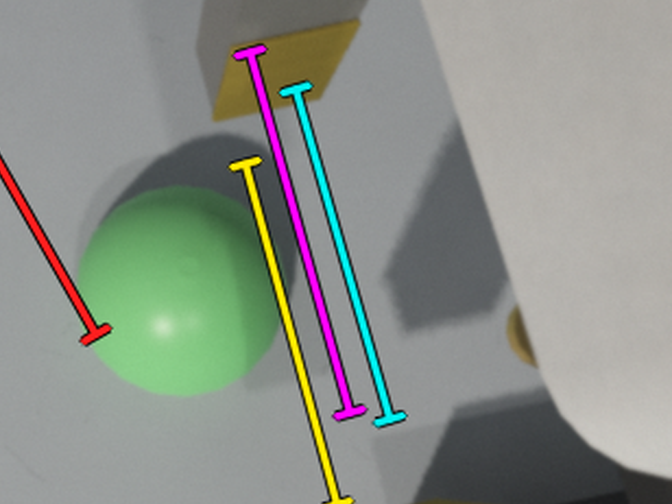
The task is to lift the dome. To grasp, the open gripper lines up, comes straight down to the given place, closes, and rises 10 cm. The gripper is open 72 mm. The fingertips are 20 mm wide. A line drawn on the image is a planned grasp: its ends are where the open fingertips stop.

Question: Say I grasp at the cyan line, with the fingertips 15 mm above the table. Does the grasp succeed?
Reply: No
